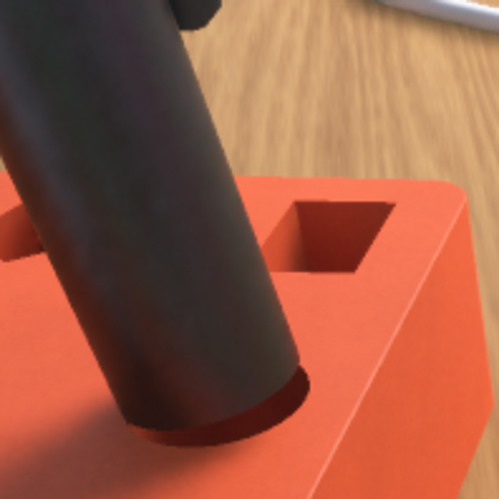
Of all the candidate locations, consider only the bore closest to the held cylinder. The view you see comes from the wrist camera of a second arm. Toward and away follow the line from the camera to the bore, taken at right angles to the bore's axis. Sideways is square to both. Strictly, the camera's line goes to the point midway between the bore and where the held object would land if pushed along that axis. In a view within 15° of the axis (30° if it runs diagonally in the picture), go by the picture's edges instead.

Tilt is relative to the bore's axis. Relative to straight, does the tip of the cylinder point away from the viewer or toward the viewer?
toward
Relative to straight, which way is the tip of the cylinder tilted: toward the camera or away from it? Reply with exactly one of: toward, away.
toward
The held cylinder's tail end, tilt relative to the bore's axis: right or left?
left
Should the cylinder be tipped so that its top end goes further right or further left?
right
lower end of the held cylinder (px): (210, 380)
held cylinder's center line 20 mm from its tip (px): (150, 237)
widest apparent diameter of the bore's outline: 189 px
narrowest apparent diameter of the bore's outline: 92 px
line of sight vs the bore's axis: 61°
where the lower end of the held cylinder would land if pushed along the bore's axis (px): (215, 399)
